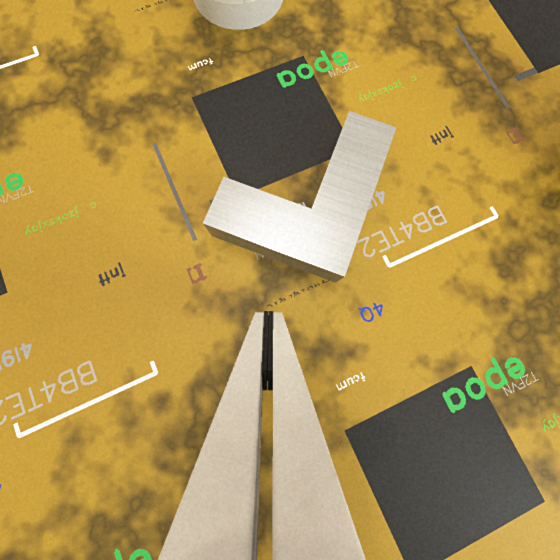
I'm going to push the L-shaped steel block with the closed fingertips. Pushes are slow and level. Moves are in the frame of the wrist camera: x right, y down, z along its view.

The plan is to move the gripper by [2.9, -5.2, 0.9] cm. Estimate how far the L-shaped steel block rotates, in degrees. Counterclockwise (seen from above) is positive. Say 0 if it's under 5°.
16

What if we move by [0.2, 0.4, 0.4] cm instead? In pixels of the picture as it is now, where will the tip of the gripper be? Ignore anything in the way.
[273, 328]

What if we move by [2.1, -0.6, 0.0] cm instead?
[308, 309]
